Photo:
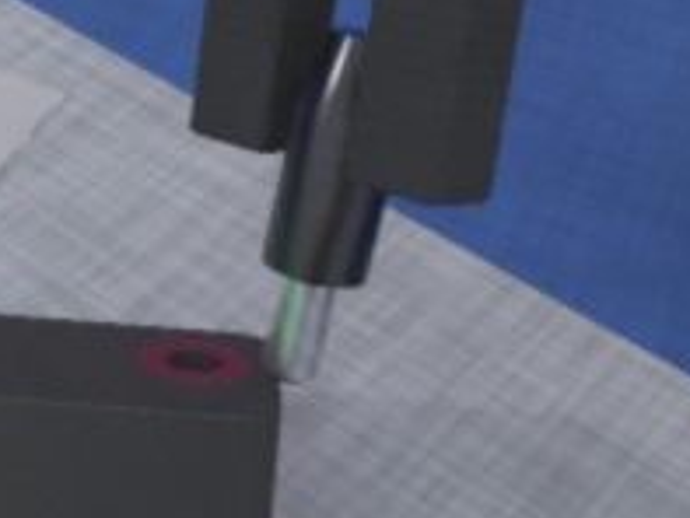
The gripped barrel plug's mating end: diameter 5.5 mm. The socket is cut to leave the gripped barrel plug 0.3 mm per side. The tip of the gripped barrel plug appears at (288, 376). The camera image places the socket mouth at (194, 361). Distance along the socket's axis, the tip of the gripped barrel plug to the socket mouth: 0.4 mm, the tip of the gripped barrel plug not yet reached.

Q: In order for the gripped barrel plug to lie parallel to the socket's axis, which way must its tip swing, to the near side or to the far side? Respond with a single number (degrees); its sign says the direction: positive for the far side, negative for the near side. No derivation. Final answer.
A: -1
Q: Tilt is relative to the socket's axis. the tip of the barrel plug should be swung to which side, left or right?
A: right
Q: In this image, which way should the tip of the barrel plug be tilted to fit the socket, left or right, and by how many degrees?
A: Right, 7 degrees
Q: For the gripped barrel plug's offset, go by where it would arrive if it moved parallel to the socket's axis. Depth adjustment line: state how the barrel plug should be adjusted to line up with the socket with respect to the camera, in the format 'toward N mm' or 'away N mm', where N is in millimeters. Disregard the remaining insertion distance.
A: away 3 mm
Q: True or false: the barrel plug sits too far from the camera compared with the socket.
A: False
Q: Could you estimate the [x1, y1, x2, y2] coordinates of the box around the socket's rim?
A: [163, 350, 225, 372]
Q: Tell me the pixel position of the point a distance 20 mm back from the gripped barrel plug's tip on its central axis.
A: (335, 176)
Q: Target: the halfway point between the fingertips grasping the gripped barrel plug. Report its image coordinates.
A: (328, 165)
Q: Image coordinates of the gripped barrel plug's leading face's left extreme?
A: (268, 371)
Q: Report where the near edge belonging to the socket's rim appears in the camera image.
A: (192, 372)
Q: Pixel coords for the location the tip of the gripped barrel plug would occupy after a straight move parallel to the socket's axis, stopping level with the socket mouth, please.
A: (287, 380)
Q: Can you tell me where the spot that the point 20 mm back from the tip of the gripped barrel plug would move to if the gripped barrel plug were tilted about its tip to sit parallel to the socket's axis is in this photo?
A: (306, 171)
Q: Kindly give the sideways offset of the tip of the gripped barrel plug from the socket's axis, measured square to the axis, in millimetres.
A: 9 mm
